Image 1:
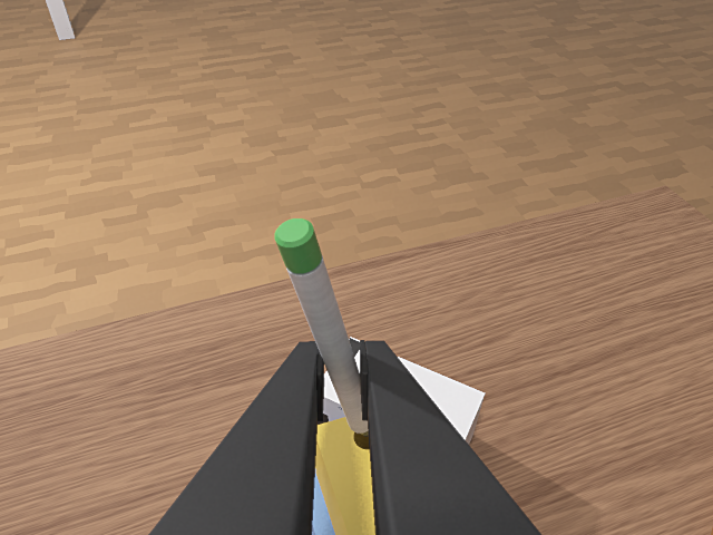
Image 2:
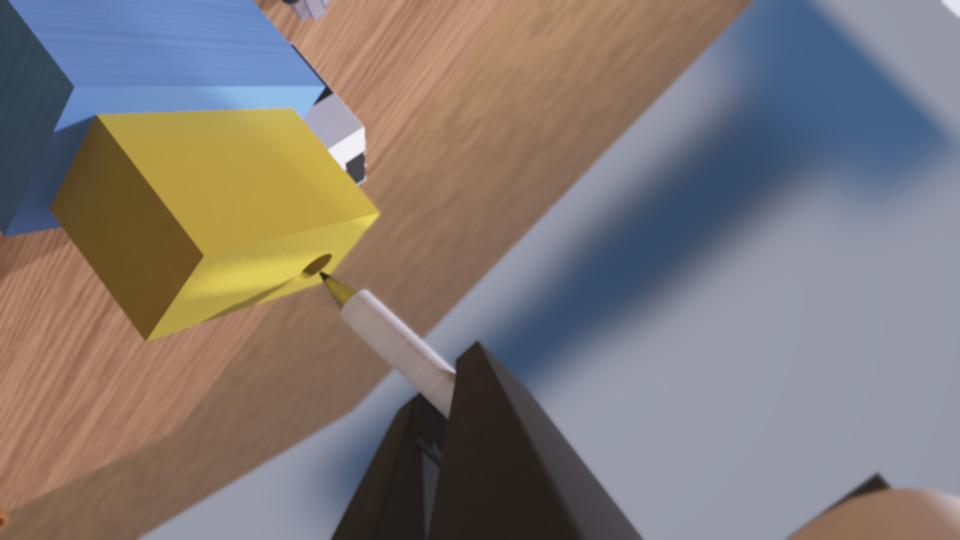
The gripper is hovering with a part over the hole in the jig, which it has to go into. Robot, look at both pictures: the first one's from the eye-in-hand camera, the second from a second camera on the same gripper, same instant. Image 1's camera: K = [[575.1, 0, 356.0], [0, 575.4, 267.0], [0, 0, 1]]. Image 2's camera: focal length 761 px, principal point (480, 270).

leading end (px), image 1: (366, 435)
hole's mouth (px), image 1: (367, 437)
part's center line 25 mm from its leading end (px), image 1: (356, 407)
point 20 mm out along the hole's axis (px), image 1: (368, 410)
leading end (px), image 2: (320, 272)
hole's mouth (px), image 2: (315, 266)
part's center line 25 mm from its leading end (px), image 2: (382, 331)
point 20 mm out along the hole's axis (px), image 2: (359, 321)
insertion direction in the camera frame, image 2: [-0.64, -0.75, 0.17]
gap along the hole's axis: 0.0025 m
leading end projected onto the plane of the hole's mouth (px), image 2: (314, 265)
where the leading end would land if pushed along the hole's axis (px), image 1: (366, 439)
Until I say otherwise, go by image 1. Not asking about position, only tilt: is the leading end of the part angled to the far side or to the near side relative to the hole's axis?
far side
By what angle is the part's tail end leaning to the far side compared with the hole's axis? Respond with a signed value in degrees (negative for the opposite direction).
-6
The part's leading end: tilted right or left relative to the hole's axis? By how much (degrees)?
right, 10°
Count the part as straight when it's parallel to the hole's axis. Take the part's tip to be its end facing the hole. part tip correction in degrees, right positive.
-10
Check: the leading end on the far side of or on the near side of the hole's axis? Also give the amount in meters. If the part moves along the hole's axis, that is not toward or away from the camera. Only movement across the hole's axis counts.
near side, 0.0009 m
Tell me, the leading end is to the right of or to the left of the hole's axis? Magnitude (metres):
left, 0.0003 m
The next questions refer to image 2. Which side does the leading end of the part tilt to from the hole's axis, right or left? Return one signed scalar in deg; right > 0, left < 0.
-8
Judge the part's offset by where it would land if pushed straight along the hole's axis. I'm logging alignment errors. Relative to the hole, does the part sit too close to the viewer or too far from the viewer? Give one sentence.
It sits too close to the viewer.
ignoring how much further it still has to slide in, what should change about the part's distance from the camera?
make it farther
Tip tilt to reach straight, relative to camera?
9° toward the camera.
